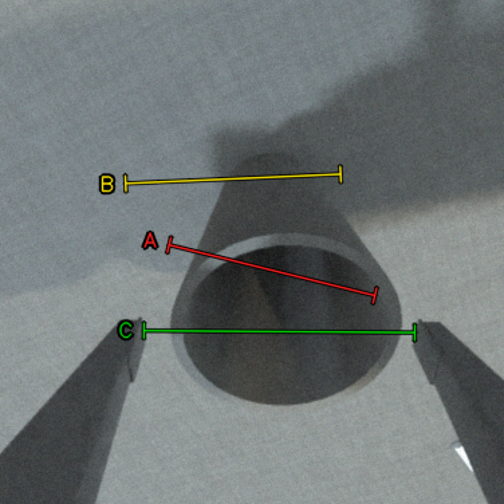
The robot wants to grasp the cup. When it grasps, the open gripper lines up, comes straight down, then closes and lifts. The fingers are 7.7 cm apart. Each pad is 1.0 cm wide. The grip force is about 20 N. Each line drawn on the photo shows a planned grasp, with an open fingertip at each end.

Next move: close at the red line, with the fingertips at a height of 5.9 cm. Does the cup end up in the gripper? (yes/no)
yes
